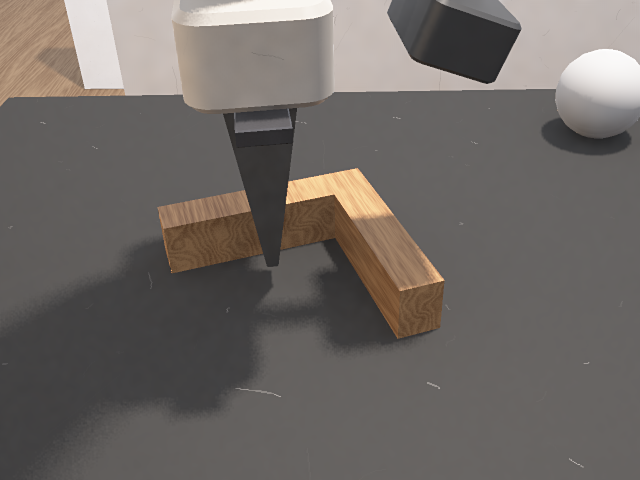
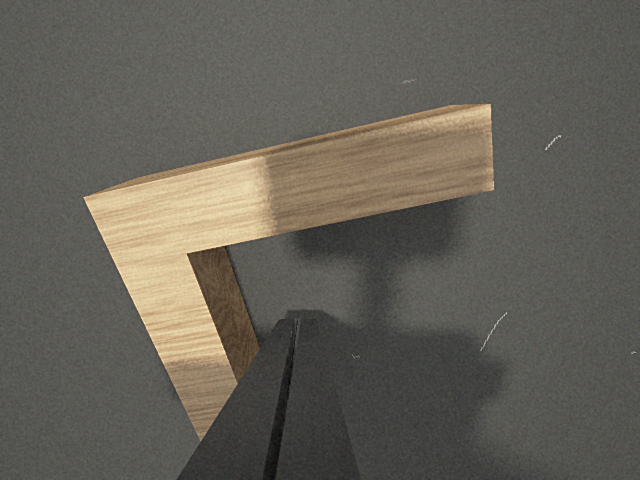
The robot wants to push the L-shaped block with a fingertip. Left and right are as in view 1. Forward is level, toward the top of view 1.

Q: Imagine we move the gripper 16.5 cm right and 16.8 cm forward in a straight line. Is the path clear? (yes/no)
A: no
